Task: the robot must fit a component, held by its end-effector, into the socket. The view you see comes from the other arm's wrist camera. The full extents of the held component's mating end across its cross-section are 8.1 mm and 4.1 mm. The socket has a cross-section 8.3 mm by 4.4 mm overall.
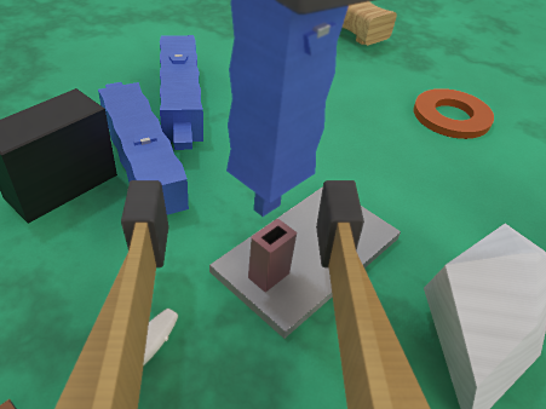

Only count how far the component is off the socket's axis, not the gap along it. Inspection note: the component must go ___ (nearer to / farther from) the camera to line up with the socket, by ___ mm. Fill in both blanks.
Nearer to, 1.3 mm
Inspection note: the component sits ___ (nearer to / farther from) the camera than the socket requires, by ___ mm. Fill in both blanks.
Farther from, 1.3 mm
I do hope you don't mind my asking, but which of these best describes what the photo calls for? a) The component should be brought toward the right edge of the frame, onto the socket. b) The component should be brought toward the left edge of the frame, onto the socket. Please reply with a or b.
a
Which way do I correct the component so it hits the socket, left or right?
right
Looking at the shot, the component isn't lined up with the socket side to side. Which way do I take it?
Right
